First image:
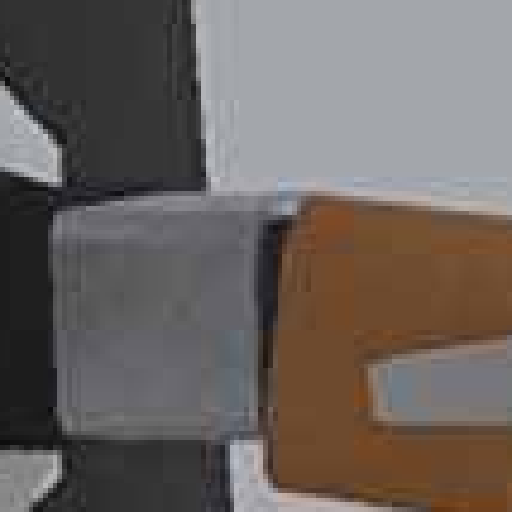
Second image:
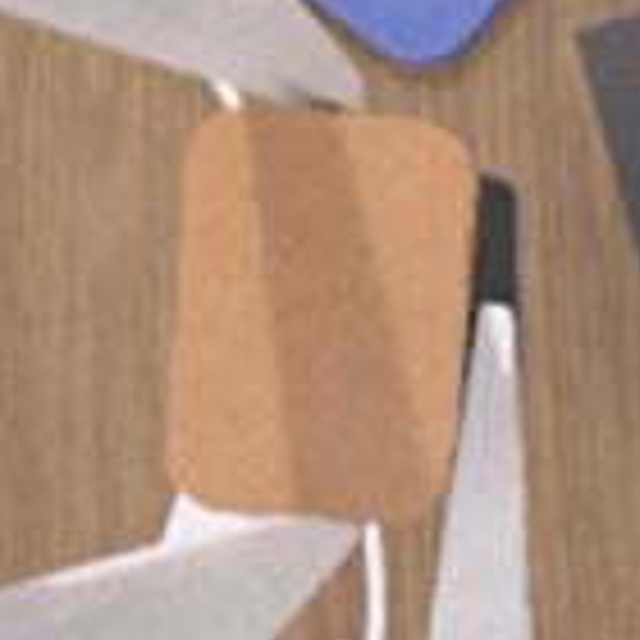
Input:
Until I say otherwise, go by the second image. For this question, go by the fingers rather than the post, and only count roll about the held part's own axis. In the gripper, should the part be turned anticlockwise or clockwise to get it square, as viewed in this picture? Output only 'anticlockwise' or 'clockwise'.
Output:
anticlockwise
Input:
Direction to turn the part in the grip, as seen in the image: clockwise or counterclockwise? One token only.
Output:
counterclockwise
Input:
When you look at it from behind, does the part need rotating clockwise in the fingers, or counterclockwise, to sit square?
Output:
counterclockwise
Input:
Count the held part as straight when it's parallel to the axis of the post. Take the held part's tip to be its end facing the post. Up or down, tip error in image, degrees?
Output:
Up 3°
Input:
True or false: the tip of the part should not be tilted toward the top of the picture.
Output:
True
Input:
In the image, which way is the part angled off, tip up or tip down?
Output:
Tip up
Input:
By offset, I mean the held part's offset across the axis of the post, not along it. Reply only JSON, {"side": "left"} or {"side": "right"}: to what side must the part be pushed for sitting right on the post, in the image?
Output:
{"side": "left"}
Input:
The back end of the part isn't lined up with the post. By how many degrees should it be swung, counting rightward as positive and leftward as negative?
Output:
-7°
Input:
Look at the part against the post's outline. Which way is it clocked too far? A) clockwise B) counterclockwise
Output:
A
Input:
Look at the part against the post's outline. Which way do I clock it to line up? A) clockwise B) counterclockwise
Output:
B
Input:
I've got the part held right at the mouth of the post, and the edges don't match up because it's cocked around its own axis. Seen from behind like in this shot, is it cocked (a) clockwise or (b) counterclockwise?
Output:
a
